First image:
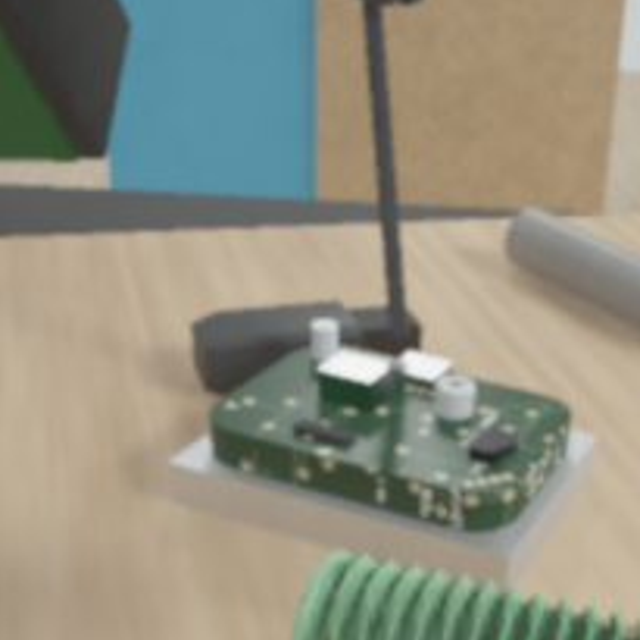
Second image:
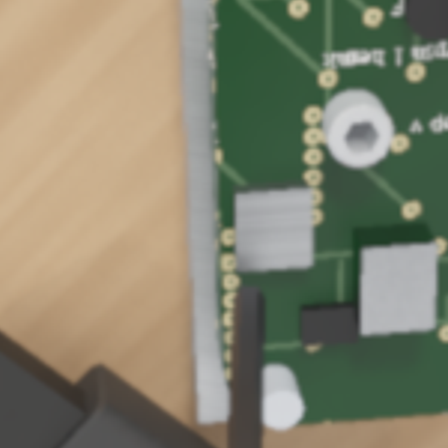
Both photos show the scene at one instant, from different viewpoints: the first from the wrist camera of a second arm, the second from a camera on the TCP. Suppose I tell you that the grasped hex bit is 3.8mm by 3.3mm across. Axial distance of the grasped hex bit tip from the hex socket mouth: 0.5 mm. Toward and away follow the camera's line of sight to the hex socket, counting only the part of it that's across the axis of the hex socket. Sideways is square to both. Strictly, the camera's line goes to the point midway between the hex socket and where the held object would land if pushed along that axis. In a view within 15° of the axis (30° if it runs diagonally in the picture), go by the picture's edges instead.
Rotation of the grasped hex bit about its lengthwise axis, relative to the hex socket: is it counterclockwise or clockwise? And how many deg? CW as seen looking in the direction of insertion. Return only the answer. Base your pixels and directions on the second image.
Clockwise, 1°
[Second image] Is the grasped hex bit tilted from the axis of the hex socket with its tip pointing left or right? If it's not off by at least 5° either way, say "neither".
Right
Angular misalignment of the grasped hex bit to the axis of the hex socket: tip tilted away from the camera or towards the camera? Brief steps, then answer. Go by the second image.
Tip at [249, 296]
20 mm back along its center line: [246, 406]
If it were straight, that would be at [271, 375]
The difference has a component of 21.8 px away from the camera
At about 8.28 px/mm, that's 21.8 / 8.28 = 2.6 mm
Its rear end leans asin(2.6 / 20) = 7° that way, so its tip points towards the camera
Answer: Towards
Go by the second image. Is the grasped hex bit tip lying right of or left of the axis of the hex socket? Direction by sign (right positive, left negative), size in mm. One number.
-18.0
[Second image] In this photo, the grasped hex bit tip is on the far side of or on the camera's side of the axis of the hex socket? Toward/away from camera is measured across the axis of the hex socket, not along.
Far side
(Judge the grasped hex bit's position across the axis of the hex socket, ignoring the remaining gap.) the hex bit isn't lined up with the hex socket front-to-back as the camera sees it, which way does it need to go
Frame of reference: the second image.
forward, toward the camera
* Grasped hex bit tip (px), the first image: [399, 337]
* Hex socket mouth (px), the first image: [455, 383]
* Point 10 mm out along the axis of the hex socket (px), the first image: [457, 333]
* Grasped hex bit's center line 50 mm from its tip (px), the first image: [377, 74]
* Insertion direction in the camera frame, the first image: [-0.09, 0.89, 0.44]
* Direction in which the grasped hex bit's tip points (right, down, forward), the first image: [0.04, 0.96, 0.26]
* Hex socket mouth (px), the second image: [361, 137]
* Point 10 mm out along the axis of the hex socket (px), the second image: [377, 169]
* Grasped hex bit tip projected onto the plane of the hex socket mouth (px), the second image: [248, 294]
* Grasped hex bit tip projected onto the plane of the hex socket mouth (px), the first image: [399, 339]
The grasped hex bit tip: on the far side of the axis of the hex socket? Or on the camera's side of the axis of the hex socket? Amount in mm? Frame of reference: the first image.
Far side, 19.1 mm
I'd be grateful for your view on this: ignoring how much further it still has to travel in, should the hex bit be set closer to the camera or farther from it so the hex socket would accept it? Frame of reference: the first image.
closer
